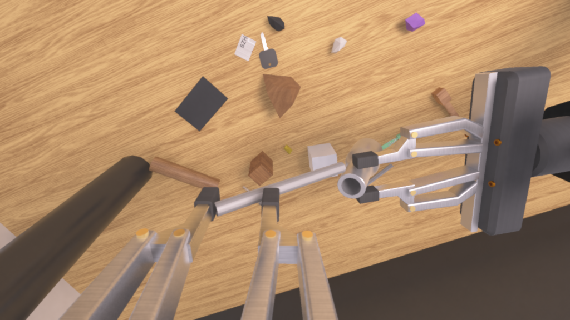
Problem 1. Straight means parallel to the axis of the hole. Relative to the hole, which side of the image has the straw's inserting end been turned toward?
Right

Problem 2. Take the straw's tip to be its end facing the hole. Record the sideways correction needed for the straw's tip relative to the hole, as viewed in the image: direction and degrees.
Left, 30°

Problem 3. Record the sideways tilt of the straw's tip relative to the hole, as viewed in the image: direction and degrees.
Right, 30°

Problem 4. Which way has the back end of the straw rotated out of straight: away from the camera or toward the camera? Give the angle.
Away from the camera, 13°

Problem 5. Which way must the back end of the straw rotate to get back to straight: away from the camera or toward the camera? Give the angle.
Toward the camera, 13°

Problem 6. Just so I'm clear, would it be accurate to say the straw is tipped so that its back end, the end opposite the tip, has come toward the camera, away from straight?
No

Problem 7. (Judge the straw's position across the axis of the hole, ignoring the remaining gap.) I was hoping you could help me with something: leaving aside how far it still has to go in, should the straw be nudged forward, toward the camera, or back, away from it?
back

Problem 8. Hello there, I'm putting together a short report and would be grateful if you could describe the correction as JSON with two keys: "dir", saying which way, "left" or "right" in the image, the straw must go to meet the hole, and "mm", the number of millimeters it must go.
{"dir": "right", "mm": 12.4}

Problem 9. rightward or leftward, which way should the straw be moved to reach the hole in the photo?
rightward

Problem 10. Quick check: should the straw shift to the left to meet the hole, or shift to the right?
It should shift to the right.
